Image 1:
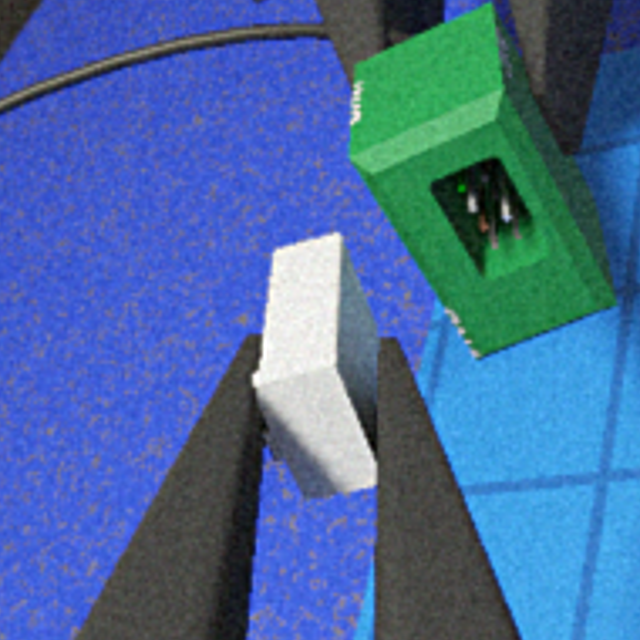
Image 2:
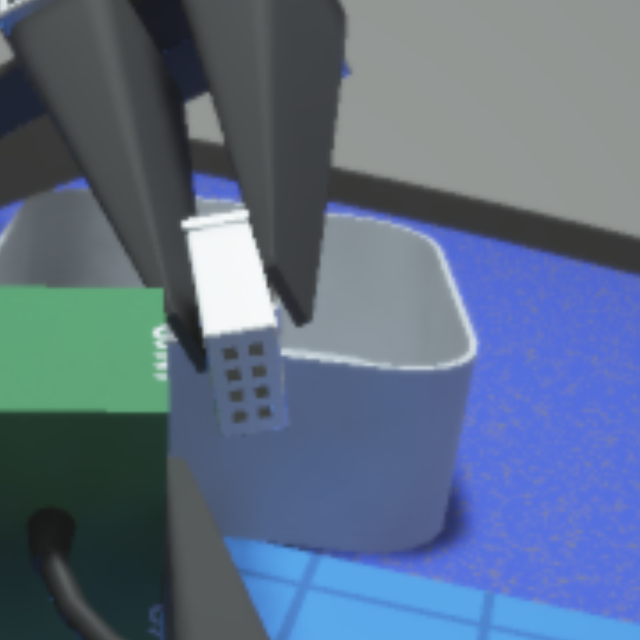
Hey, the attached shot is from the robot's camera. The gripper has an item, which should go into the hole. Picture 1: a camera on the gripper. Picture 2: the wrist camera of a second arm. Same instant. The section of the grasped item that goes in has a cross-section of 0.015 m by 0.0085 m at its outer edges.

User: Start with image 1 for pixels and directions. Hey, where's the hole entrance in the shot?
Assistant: [491, 219]
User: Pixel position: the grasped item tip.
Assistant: [327, 291]
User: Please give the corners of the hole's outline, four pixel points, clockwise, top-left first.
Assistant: [425, 184], [497, 152], [553, 254], [484, 282]
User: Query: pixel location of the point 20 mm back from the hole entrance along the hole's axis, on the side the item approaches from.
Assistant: [500, 325]
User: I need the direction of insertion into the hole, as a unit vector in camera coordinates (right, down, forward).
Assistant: [0.03, -0.65, 0.76]
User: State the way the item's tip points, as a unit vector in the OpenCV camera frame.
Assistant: [0.02, -0.61, 0.79]
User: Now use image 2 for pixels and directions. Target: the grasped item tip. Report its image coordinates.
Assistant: [247, 383]
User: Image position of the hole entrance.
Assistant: [60, 383]
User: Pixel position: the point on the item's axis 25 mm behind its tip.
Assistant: [226, 276]
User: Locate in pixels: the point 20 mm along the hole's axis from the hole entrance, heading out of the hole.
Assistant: [66, 299]
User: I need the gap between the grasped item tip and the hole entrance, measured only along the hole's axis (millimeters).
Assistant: 1 mm
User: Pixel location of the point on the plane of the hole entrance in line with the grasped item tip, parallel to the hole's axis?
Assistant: [248, 385]
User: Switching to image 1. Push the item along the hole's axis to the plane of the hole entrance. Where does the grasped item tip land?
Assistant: [327, 289]
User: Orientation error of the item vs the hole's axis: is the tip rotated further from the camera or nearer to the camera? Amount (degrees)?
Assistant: Further, 2°
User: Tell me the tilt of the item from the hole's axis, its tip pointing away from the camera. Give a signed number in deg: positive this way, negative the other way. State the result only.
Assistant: 2
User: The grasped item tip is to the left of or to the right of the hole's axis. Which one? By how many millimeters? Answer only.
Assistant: Left, 19 mm
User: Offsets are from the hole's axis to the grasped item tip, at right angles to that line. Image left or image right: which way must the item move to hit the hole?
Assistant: Image right
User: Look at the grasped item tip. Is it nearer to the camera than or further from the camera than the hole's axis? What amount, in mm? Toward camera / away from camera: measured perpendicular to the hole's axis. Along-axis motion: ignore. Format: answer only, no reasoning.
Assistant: Further, 10 mm
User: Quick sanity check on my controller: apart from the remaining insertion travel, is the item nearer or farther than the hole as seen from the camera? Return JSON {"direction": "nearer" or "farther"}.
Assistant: {"direction": "farther"}
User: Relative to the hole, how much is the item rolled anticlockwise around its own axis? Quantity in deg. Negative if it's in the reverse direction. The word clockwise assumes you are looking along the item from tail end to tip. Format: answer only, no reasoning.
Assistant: -11
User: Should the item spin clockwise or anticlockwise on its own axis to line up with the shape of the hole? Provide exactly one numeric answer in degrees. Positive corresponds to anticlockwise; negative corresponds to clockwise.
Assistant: 11
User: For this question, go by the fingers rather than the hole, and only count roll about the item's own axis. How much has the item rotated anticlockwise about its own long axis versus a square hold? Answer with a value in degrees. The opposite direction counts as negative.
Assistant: 19
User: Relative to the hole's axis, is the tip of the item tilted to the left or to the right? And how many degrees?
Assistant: Left, 1°
